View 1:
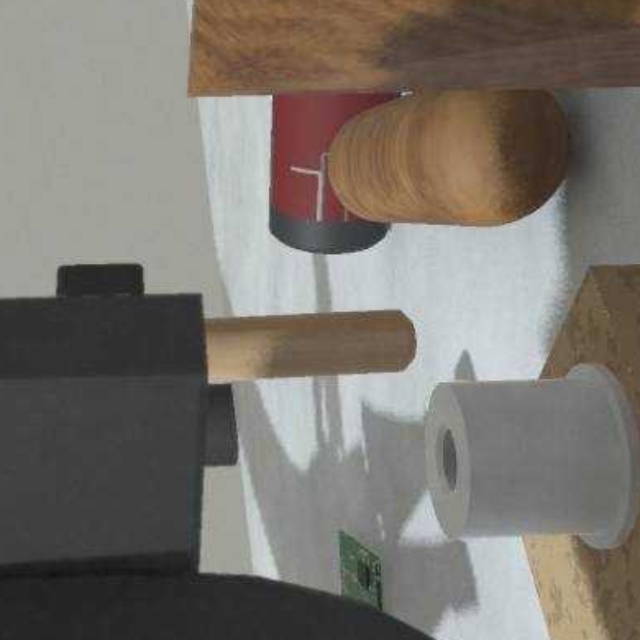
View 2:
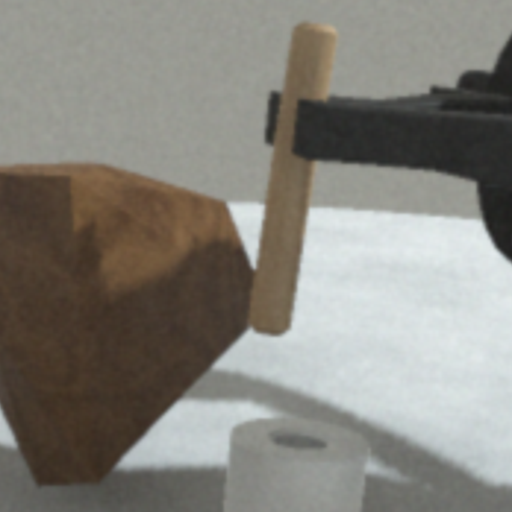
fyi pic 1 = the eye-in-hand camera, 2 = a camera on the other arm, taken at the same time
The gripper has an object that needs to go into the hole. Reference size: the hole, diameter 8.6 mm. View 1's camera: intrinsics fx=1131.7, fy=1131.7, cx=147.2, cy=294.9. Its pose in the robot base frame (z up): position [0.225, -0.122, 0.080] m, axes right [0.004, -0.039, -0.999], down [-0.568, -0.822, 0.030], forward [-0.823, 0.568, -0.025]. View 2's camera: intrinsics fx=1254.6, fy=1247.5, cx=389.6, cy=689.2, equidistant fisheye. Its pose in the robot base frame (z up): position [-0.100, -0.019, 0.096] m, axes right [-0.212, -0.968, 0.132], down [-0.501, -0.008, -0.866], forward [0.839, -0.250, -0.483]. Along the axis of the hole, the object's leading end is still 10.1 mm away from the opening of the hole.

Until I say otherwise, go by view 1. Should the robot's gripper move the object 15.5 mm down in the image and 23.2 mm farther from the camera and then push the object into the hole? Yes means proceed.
No. Swing the object's back end 3 degrees farther from the camera, pivoting on its tip. Then make that move, and push it straight in.
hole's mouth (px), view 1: (446, 460)
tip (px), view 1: (409, 340)
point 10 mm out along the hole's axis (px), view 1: (374, 462)
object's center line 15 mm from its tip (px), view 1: (286, 346)
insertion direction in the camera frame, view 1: [1.00, -0.03, 0.03]
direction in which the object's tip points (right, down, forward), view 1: [1.00, -0.05, 0.07]
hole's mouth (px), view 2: (299, 438)
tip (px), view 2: (268, 332)
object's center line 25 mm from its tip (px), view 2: (289, 191)
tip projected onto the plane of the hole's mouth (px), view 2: (262, 387)
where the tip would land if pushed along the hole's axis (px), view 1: (493, 337)
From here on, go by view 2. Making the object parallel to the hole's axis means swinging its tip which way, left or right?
right
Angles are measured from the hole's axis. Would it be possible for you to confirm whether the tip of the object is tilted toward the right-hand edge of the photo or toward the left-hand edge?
It is tilted toward the left-hand edge.
